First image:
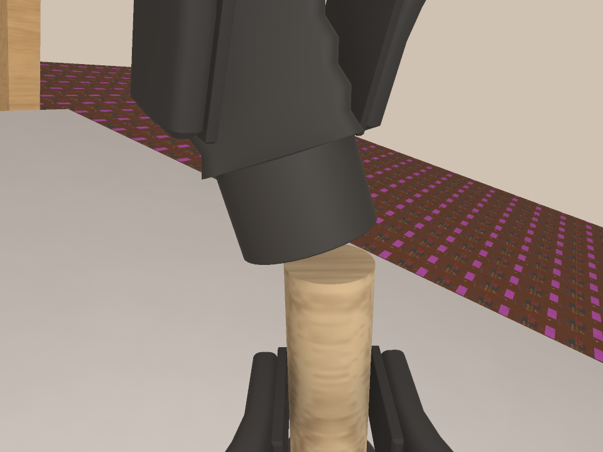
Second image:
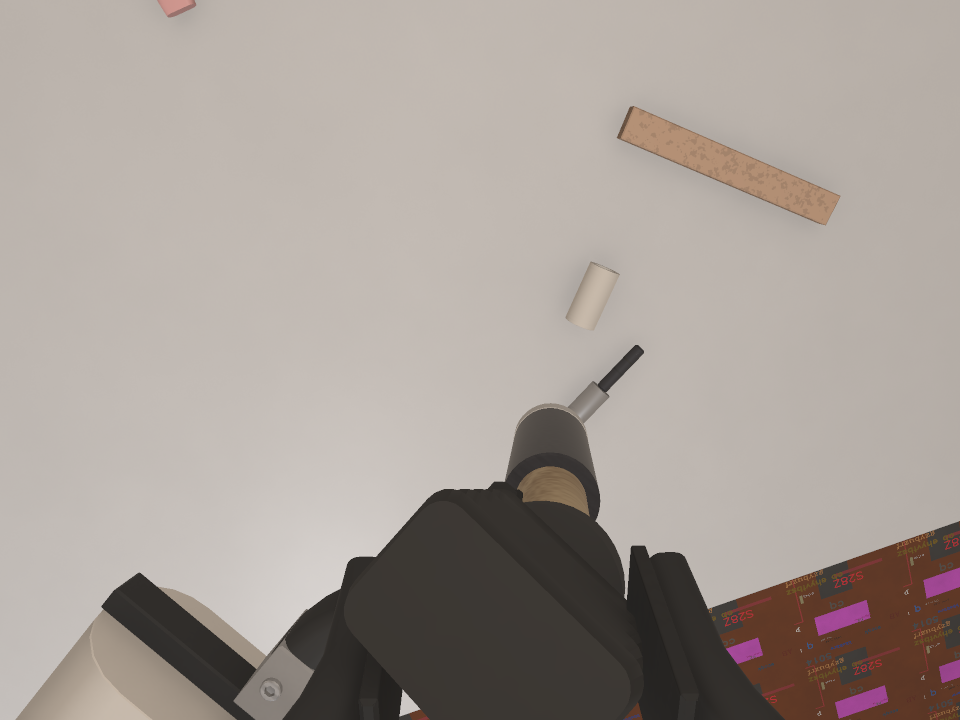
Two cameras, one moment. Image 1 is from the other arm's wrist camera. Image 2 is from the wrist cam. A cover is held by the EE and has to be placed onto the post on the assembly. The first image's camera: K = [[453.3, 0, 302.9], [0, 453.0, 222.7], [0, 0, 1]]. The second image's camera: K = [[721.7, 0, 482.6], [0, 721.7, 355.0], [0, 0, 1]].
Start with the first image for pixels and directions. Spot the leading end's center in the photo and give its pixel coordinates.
[309, 236]

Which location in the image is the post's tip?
[329, 261]

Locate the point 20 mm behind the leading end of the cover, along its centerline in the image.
[279, 135]

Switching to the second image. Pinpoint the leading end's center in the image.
[544, 581]

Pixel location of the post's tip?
[550, 595]

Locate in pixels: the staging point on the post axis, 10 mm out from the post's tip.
[551, 622]

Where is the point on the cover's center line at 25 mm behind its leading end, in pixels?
[521, 605]

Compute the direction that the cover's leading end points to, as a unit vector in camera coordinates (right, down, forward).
[0.20, 0.18, 0.96]

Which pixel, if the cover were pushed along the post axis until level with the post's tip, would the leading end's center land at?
[544, 571]

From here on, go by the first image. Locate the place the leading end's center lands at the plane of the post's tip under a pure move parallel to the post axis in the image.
[310, 256]

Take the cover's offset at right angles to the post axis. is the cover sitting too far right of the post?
no

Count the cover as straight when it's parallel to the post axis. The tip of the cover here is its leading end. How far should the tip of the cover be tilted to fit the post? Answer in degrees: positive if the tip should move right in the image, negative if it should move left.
-16.0°

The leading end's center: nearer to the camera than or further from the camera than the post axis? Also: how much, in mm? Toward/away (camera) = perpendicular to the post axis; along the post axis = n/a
2.4 mm further

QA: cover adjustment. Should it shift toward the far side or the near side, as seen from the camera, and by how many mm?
Near side, 2.4 mm

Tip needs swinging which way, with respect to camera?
Away from the camera.

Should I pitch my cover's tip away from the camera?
Yes.
